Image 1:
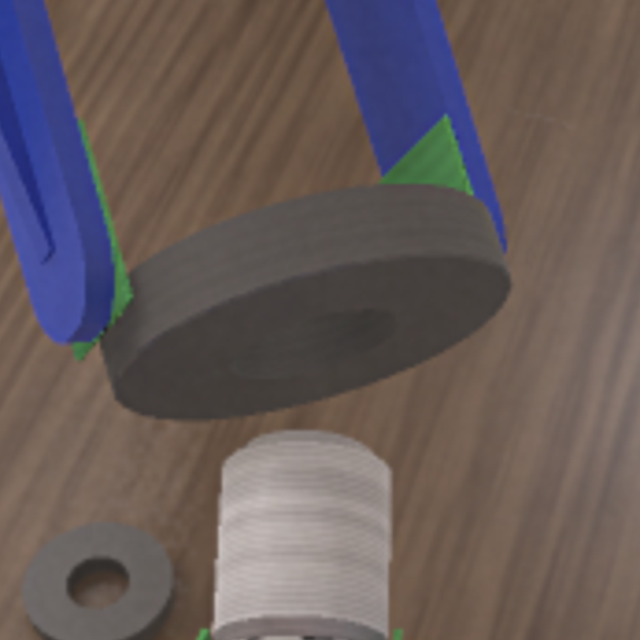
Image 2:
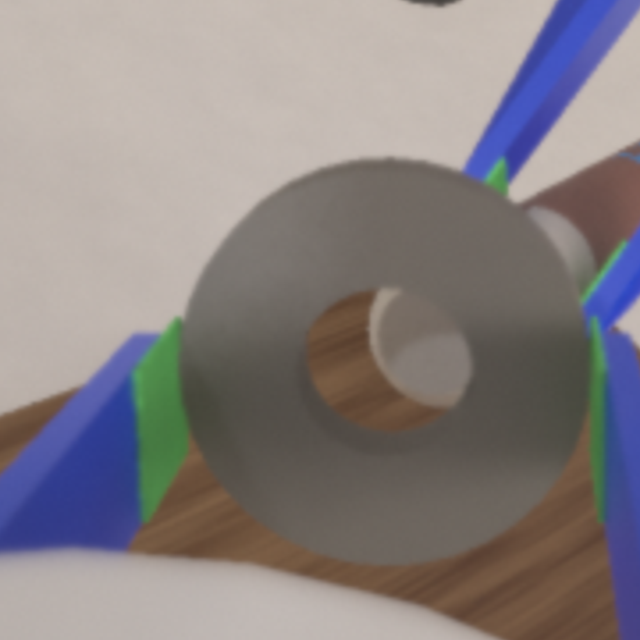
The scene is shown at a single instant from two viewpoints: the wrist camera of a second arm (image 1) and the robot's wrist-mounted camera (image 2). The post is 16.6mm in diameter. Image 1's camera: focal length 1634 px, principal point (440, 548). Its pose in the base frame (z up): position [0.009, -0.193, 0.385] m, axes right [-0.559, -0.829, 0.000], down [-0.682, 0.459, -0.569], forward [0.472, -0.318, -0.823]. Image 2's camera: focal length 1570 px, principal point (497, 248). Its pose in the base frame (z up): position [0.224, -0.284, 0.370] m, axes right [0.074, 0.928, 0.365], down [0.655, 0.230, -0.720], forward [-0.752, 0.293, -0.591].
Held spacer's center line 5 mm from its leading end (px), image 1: (302, 300)
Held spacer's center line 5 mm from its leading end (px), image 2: (386, 366)
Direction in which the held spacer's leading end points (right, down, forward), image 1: [0.29, 0.94, -0.16]

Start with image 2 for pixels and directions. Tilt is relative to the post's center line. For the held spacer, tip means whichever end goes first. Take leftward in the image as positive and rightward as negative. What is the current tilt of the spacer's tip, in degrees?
19.8°

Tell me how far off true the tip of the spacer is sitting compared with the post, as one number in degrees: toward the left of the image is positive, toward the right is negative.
19.8°
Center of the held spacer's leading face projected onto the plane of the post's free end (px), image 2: (432, 325)
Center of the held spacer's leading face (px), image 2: (390, 352)
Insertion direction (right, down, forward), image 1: [-0.01, 0.94, -0.33]
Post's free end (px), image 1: (307, 455)
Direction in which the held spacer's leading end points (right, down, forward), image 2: [0.01, -0.23, 0.97]
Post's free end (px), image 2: (428, 341)

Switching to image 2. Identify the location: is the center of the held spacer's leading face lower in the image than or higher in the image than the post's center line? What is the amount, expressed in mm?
2 mm higher

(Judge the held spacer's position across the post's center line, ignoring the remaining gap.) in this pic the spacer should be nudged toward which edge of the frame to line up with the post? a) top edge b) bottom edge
b
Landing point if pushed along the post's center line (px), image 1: (312, 448)
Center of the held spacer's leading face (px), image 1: (316, 345)
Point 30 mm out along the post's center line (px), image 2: (303, 423)

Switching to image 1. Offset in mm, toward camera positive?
2 mm
